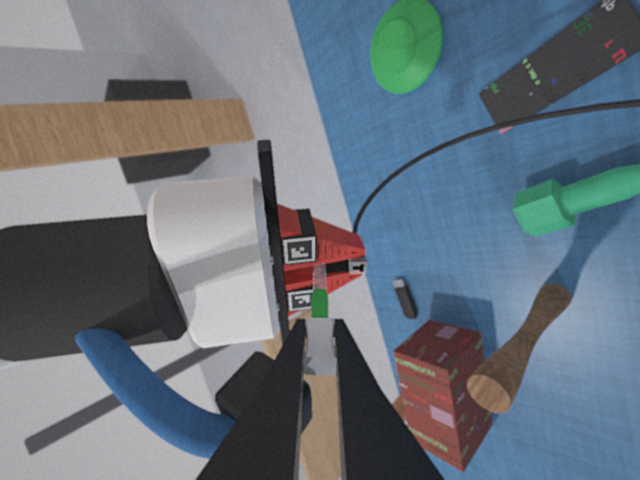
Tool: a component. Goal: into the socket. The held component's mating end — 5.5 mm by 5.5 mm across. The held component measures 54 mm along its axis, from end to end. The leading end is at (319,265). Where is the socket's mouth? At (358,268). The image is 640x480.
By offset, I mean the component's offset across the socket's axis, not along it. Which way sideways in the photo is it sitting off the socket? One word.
left
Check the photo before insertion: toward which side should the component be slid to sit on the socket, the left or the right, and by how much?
The right, 19.9 mm
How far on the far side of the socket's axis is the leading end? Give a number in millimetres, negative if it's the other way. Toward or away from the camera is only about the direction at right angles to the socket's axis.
-12.3
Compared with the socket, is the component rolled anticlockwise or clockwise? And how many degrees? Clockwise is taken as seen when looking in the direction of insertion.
Can't tell exactly from this view: somewhere between 6° clockwise and 26° anticlockwise. I'd look again from closer, or from another side.
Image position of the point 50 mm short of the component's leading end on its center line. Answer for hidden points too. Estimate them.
(320,356)
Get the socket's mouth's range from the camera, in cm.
17.2 cm
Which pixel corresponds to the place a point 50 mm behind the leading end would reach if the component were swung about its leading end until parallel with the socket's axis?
(319,356)
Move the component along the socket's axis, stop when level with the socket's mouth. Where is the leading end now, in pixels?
(319,253)
